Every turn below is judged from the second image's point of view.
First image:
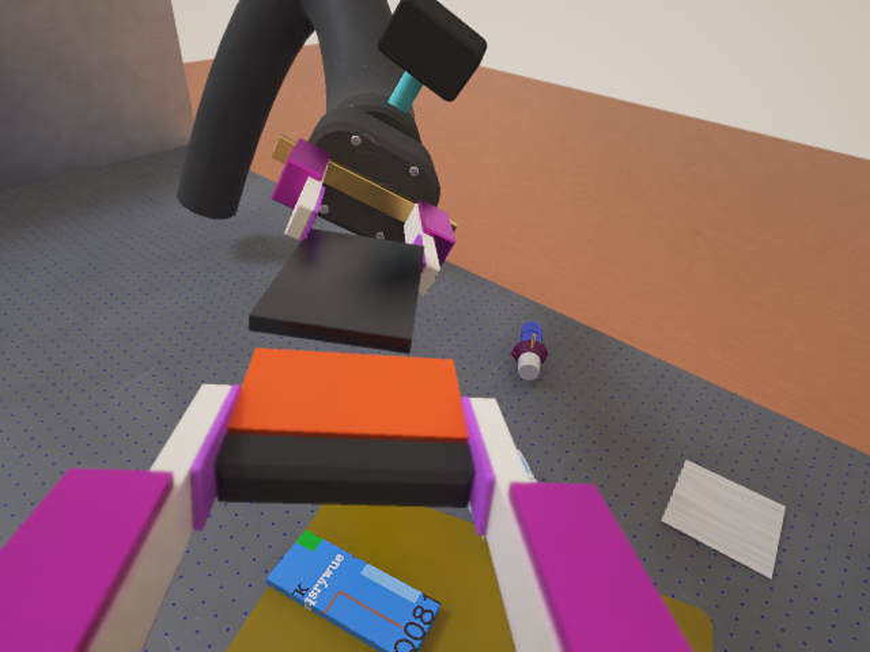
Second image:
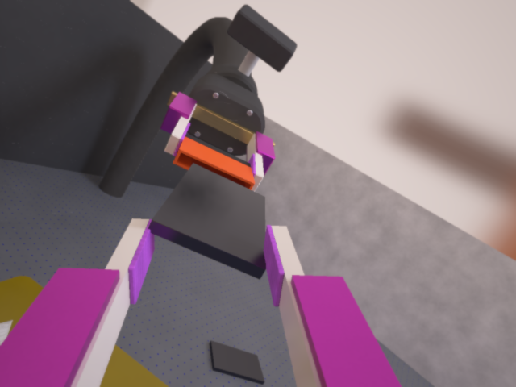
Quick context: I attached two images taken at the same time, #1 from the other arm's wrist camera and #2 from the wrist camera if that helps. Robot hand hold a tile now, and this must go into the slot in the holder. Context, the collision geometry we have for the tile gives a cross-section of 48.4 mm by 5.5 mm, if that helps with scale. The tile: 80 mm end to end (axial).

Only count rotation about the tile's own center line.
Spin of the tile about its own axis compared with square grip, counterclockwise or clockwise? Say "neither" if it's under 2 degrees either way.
Clockwise
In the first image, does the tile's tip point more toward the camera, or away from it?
Toward
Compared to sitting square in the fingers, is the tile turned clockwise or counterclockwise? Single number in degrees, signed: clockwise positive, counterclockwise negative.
20.3
